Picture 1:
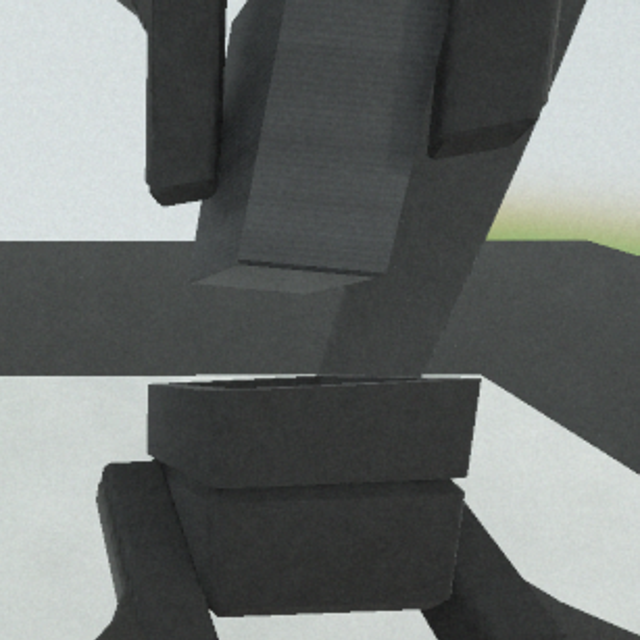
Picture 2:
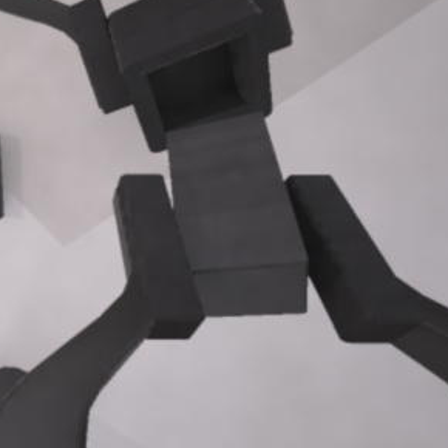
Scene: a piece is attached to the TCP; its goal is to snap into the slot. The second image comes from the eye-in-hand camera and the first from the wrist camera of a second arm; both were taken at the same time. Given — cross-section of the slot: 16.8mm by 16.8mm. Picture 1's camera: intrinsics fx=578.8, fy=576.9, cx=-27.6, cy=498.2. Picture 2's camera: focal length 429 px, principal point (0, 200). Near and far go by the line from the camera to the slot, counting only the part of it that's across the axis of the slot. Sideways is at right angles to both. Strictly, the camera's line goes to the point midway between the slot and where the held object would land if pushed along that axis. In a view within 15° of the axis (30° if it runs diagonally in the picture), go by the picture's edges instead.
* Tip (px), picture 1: (275, 280)
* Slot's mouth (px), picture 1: (285, 381)
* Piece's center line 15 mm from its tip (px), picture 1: (303, 142)
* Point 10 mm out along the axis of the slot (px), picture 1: (291, 291)
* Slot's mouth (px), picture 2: (199, 93)
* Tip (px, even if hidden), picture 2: (217, 150)
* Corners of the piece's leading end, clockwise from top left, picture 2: (168, 132), (259, 112), (264, 167), (183, 182)
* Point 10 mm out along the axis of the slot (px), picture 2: (213, 124)
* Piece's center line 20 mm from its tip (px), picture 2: (234, 236)
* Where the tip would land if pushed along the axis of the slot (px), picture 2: (200, 112)
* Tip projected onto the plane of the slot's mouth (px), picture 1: (268, 380)
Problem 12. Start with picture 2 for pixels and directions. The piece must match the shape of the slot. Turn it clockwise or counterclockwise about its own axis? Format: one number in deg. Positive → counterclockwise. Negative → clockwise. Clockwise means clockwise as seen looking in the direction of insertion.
1
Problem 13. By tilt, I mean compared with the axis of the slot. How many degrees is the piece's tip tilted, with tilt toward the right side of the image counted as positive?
8°
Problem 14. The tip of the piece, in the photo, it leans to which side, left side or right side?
right
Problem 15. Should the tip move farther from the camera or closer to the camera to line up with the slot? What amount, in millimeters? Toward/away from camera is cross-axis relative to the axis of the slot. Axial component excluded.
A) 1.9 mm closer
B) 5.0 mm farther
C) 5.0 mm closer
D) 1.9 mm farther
C
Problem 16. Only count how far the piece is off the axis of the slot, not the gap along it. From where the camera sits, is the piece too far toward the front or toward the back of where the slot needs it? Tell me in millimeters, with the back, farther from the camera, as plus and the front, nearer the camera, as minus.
+5.0 mm
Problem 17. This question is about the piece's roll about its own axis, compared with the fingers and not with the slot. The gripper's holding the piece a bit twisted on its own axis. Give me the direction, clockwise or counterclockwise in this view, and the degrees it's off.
Counterclockwise, 26°
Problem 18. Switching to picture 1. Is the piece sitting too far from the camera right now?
Yes
